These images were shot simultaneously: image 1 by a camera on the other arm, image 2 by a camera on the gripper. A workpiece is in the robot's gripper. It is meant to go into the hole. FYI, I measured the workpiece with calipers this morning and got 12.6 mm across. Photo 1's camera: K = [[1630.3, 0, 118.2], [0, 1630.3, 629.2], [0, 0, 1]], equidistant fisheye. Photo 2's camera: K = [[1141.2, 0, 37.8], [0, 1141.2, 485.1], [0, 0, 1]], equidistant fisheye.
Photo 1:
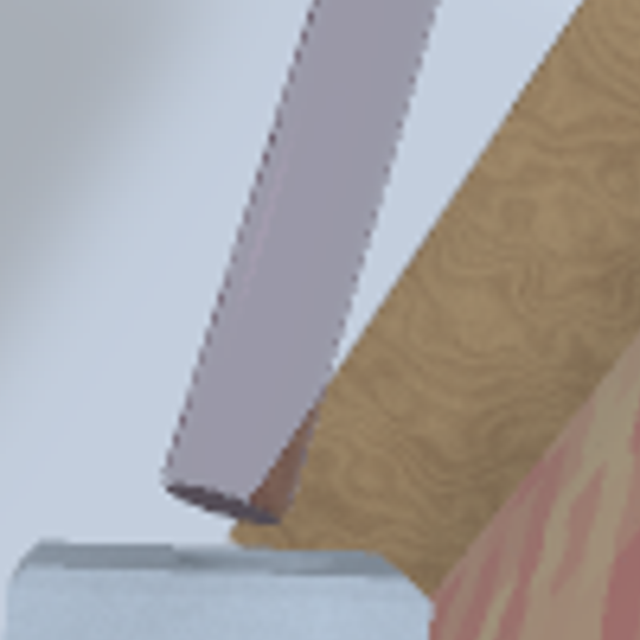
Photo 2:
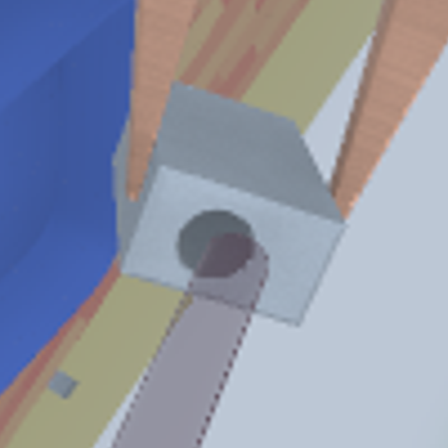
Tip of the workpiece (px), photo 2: (238, 258)
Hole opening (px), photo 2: (215, 246)
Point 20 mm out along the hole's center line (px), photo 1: (263, 353)
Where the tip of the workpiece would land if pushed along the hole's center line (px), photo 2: (234, 246)
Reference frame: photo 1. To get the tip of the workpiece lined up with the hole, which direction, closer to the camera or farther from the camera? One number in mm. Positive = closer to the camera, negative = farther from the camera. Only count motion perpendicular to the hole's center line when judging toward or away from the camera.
-1.4
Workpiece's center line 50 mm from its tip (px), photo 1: (359, 53)
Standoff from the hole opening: 5.4 mm
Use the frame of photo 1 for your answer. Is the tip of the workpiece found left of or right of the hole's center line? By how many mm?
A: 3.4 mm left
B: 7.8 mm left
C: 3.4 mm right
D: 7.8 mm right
A
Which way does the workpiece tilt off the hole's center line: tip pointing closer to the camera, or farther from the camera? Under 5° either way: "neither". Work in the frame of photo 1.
Closer
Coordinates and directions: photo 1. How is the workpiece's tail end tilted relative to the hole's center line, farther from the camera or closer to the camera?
Farther
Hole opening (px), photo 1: (255, 560)
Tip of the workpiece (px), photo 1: (222, 504)
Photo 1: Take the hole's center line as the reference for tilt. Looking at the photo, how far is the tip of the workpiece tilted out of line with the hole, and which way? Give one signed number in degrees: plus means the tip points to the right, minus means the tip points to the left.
-15°
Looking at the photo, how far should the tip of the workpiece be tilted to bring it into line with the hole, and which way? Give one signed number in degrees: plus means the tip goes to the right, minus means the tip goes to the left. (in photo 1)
15°
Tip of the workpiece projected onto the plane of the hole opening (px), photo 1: (219, 560)
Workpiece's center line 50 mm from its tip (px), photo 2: (162, 433)
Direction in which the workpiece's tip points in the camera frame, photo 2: [0.36, -0.69, 0.63]
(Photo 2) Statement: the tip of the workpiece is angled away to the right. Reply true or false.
true
